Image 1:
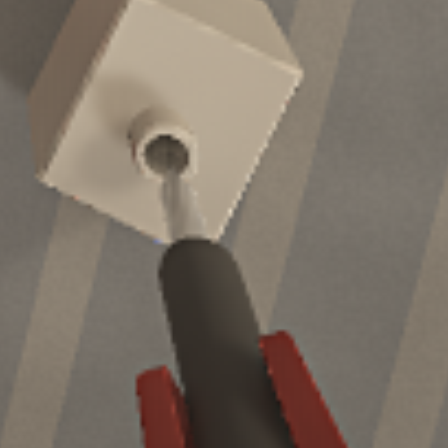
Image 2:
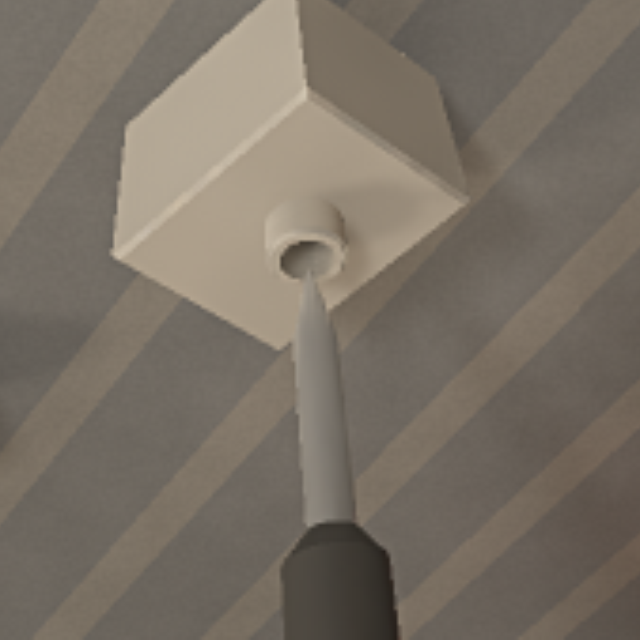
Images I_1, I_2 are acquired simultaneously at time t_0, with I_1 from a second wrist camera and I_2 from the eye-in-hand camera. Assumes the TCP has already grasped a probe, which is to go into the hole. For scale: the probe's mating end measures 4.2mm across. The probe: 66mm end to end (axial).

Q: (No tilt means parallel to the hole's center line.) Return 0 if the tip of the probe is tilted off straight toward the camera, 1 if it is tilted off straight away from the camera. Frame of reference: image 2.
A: 0
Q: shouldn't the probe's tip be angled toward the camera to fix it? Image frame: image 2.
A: no
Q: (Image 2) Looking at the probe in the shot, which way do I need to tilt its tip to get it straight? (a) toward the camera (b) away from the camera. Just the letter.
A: b
